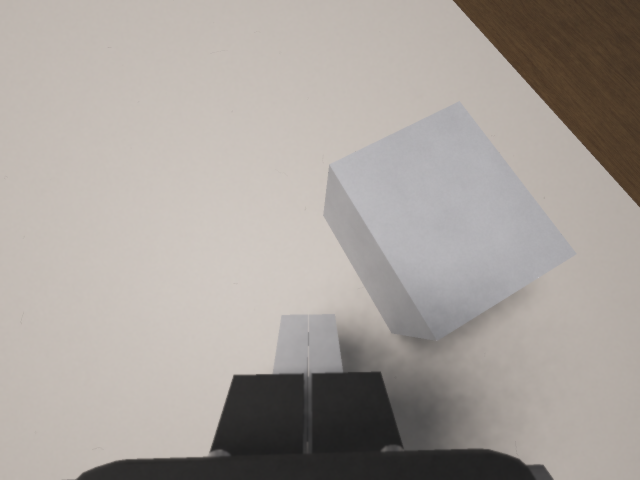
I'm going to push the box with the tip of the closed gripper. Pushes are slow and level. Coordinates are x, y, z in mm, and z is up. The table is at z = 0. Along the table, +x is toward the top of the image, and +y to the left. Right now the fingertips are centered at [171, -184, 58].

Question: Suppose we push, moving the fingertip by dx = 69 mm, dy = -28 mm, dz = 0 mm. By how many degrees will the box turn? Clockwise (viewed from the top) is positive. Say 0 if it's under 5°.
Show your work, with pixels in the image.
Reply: The push goes from [308, 323] to [367, 178].
In the image, it goes mostly up.
The center of mass is at [421, 230]. Projected to the push's height, it's at [439, 216].
The push's line passes left of the center of mass.
Pushing up, left of the center of mass, turns it clockwise.
Answer: 27

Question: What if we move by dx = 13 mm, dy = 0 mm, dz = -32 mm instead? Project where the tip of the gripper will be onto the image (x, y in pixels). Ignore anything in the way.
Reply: [309, 298]

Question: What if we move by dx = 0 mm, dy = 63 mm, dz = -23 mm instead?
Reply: [181, 322]

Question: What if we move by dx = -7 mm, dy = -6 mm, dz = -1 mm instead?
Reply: [323, 341]

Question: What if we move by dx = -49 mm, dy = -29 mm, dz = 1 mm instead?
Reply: [380, 452]
